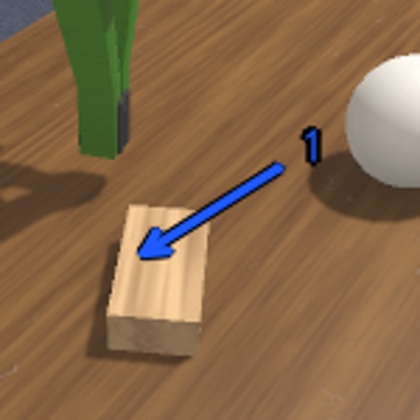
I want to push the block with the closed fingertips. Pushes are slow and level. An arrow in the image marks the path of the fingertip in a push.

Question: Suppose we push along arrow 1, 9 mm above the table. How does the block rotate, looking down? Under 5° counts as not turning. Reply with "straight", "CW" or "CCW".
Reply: CCW
